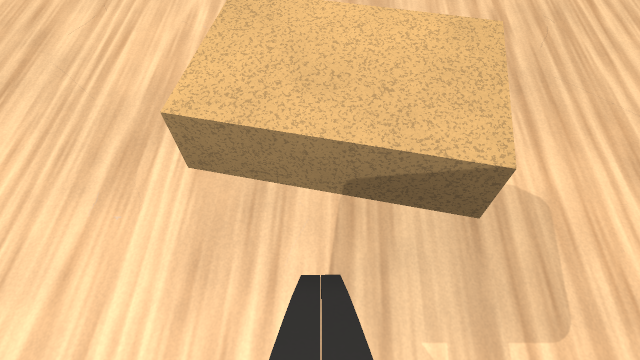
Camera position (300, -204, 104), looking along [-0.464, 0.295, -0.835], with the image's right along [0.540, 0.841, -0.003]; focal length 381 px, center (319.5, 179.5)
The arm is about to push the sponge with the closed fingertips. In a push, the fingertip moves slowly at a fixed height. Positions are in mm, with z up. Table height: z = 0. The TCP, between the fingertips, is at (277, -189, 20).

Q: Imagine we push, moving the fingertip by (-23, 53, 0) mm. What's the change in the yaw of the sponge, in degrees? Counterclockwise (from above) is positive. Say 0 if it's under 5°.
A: 17

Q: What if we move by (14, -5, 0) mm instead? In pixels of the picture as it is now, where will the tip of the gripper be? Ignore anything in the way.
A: (338, 354)
